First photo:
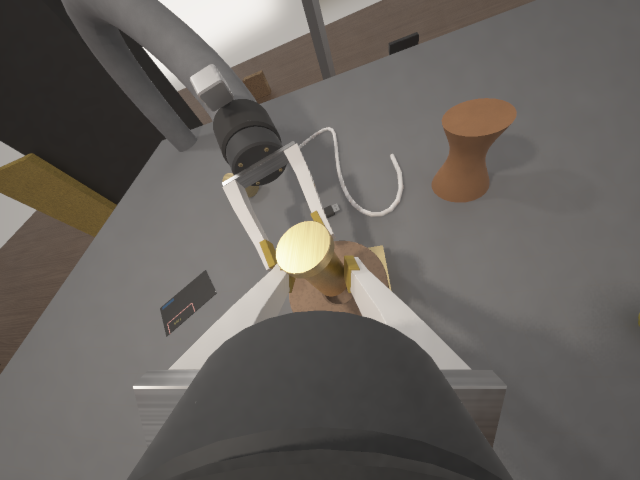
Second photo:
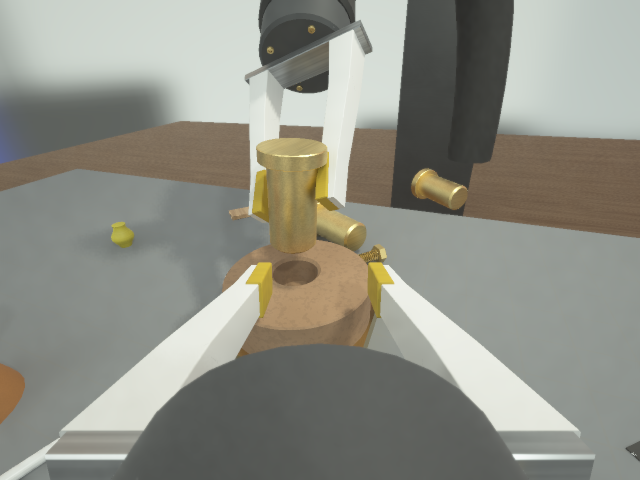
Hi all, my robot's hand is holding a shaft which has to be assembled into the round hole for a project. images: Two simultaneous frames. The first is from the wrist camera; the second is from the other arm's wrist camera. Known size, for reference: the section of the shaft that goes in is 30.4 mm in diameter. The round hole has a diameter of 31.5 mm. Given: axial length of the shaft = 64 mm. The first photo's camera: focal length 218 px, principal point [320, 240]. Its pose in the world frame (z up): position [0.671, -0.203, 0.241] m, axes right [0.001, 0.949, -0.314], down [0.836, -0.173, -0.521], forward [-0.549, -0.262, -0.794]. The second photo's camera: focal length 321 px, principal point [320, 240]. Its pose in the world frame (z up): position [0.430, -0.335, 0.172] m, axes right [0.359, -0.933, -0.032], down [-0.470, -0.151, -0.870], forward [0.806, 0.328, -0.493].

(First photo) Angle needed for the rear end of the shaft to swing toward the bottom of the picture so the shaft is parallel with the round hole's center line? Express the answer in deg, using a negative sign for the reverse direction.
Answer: 0

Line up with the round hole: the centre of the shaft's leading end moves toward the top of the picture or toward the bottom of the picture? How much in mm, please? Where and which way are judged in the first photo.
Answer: Up, 1.2 mm

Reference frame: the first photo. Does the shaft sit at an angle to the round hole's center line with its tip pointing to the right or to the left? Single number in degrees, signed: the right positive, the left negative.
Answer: 4

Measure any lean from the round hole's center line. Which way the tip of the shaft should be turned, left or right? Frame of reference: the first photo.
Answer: It should be turned to the left.
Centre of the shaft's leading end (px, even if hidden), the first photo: [333, 280]
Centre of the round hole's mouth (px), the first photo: [338, 287]
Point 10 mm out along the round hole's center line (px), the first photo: [336, 283]
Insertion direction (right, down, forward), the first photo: [0.31, 0.52, 0.79]
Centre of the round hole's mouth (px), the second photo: [295, 270]
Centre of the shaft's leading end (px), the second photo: [293, 243]
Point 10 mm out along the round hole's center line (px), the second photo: [294, 258]
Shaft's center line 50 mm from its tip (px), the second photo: [292, 169]
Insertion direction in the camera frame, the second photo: [0.03, 0.87, 0.49]
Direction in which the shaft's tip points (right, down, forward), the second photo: [-0.03, 0.86, 0.51]
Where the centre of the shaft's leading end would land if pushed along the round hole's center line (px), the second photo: [295, 269]
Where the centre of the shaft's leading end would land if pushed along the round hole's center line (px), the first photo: [339, 288]
